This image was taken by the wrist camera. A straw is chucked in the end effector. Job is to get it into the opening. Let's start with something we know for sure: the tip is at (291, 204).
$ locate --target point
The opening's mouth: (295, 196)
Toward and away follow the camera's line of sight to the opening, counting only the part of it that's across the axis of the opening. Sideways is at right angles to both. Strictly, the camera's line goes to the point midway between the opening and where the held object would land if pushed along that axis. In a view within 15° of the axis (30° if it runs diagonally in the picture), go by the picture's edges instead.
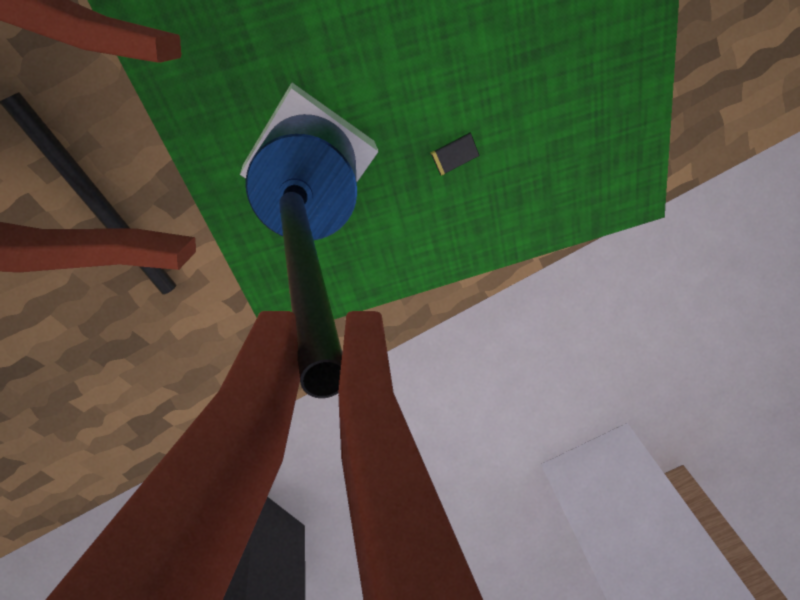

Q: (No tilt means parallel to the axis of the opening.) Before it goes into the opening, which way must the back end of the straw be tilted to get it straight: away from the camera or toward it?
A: The back end must be tilted 4° away from the camera.
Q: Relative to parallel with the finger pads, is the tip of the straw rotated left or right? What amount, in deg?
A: left, 12 deg
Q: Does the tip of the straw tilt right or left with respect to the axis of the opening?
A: left
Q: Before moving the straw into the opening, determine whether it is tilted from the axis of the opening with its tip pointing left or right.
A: left
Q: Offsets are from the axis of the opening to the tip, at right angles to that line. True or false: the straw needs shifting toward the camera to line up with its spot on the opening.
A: False
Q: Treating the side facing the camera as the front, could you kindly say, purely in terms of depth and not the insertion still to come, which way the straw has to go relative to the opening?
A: Toward the back
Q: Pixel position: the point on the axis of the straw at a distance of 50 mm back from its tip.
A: (299, 247)
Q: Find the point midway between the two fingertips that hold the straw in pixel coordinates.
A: (322, 347)
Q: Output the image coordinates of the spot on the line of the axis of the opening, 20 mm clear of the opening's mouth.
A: (291, 211)
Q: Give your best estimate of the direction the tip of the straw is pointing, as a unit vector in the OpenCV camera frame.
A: [-0.25, -0.47, 0.85]
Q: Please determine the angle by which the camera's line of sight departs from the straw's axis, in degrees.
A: 18 deg
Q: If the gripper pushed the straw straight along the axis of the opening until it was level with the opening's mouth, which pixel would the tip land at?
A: (295, 190)
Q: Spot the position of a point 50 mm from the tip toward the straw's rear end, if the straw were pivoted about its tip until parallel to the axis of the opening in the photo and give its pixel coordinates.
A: (277, 251)
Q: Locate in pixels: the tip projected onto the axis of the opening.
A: (291, 210)
